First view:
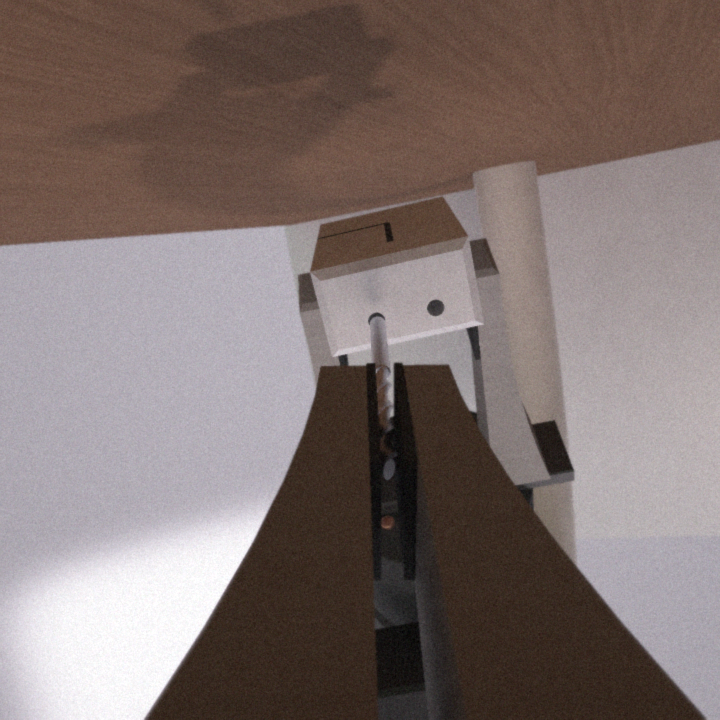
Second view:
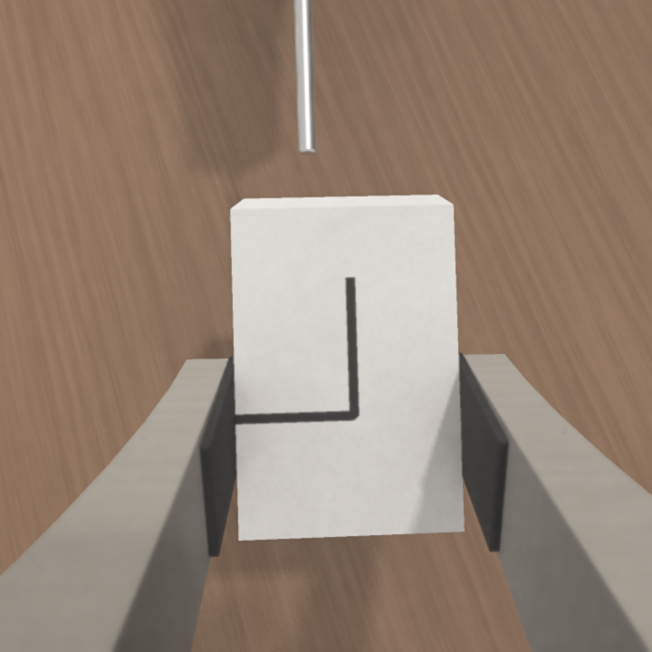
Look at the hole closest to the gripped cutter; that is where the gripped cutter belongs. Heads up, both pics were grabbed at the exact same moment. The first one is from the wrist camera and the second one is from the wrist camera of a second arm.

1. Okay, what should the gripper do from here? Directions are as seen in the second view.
Move the gripped cutter 3 mm towards the camera. Then slide it straight in.
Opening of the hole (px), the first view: [376, 320]
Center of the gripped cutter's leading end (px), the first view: [377, 323]
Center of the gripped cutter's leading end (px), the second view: [307, 153]
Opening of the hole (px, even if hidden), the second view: [305, 203]
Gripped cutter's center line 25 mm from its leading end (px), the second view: [303, 10]
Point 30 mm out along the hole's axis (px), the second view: [300, 28]
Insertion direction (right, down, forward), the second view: [0.03, 1.00, -0.03]
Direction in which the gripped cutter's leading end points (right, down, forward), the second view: [0.03, 1.00, -0.02]
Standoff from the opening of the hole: 9 mm
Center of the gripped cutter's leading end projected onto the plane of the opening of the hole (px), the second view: [308, 206]
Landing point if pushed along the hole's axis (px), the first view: [376, 309]
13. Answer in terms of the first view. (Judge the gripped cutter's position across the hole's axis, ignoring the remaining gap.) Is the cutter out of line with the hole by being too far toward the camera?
Yes
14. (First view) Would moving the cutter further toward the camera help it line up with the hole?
No
